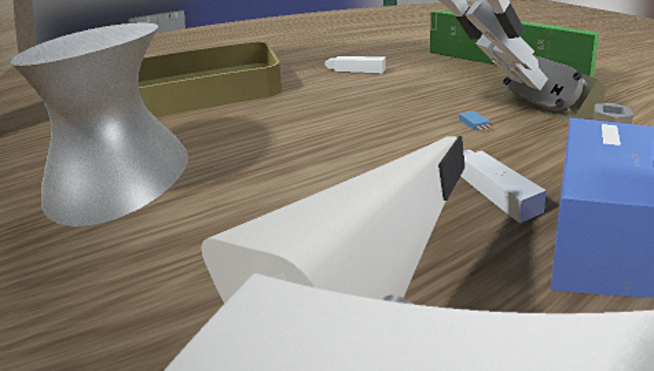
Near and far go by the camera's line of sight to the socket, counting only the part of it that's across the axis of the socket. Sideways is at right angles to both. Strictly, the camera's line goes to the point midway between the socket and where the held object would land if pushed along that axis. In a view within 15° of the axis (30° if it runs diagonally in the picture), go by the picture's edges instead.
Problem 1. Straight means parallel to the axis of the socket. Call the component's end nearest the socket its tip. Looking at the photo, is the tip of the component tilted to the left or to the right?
To the right.

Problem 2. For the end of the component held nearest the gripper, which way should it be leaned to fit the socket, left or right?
right

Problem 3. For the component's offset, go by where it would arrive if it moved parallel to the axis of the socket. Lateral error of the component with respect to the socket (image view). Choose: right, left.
Left

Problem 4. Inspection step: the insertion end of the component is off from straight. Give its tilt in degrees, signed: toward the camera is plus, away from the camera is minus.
18°
